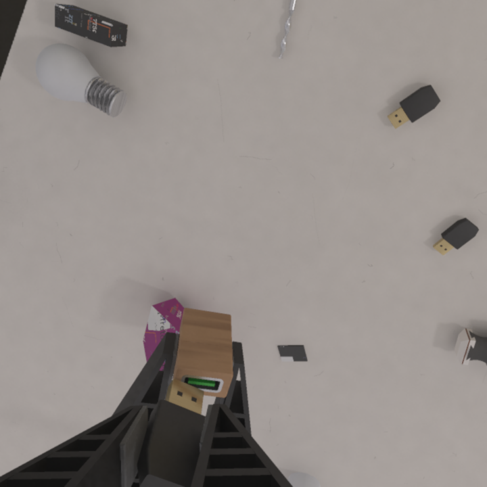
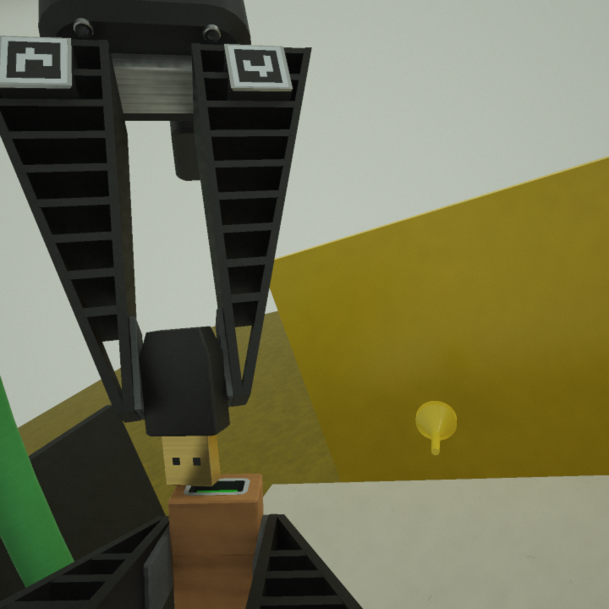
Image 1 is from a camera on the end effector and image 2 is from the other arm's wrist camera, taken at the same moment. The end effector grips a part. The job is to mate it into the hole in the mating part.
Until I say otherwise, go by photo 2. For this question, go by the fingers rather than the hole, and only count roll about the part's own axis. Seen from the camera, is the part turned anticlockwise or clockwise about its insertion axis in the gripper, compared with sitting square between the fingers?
Clockwise

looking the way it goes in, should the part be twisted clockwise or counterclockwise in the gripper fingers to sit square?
counterclockwise

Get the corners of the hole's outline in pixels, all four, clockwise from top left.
(193, 481), (245, 480), (242, 492), (187, 493)

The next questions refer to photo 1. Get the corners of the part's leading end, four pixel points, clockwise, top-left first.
(173, 377), (204, 390), (198, 399), (168, 386)

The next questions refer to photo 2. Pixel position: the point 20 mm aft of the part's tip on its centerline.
(185, 397)

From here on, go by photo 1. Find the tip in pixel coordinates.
(186, 388)

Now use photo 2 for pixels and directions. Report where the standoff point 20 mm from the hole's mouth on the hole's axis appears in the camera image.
(213, 405)

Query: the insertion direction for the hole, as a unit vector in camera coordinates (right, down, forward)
[0.02, 0.99, 0.14]

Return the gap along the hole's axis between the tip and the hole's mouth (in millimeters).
1.9

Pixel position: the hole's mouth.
(217, 486)

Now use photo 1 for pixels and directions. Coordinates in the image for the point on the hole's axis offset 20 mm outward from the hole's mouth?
(198, 436)

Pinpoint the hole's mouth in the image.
(201, 383)

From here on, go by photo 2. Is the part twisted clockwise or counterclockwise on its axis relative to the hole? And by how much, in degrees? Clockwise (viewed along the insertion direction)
15.5° clockwise

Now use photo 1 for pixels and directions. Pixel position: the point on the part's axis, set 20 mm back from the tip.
(177, 437)

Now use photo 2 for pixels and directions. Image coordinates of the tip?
(193, 482)

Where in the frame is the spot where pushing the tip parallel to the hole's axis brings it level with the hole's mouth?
(194, 489)

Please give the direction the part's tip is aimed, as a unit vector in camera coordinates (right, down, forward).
[0.10, 1.00, 0.02]

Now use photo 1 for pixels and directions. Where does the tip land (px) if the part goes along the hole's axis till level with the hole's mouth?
(186, 384)

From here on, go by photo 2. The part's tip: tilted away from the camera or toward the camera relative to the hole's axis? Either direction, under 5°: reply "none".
toward
